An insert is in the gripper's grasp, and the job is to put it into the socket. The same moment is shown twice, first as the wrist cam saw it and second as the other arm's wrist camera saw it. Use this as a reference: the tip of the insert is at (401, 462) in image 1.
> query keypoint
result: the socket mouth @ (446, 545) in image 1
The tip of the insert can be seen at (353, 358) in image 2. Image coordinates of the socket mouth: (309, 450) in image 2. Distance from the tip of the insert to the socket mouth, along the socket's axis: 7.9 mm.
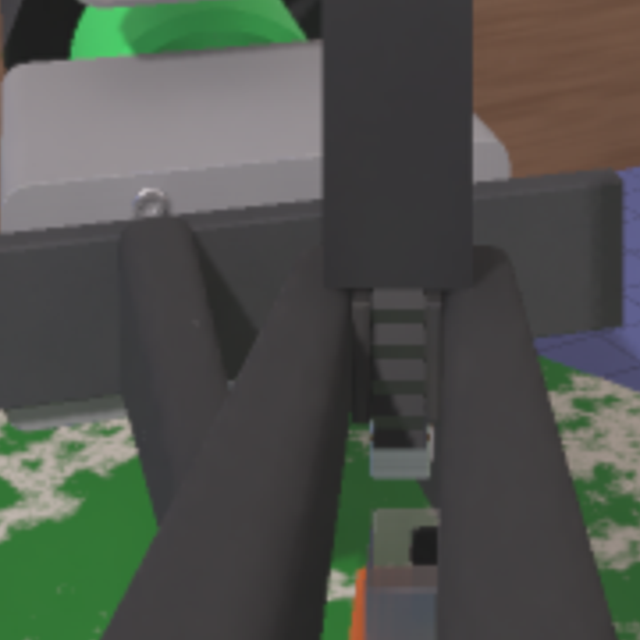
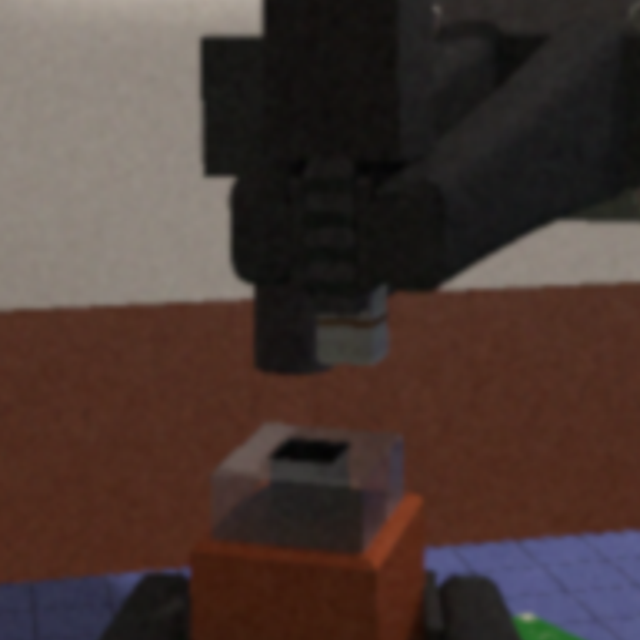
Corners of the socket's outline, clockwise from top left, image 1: (413, 528), (479, 528), (480, 564), (411, 563)
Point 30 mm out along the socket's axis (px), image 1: (443, 196)
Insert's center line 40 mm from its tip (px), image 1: (399, 2)
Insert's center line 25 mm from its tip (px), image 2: (350, 77)
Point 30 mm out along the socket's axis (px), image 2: (301, 112)
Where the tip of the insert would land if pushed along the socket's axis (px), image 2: (355, 447)
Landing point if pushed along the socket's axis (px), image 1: (402, 556)
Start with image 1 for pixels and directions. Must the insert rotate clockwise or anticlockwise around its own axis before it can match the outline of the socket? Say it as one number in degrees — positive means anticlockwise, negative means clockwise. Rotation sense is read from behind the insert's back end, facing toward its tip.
0
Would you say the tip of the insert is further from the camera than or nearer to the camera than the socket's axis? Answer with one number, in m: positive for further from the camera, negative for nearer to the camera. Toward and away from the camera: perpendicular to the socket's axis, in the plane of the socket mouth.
-0.002
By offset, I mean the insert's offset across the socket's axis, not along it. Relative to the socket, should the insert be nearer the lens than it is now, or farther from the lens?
Farther
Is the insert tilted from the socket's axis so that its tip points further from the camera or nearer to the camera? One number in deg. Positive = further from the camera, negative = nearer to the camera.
4
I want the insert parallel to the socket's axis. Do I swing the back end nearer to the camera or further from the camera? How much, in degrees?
Further, 4°
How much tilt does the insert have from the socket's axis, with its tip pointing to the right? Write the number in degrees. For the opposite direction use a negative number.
0
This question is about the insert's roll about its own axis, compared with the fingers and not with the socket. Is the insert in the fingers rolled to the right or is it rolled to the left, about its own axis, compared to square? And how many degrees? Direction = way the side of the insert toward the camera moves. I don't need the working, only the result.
0°
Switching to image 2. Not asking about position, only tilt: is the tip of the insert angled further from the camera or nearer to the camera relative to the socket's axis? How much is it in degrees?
Nearer, 4°
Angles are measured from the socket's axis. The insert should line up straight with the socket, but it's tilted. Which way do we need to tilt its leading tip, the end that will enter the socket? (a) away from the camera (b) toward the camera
a
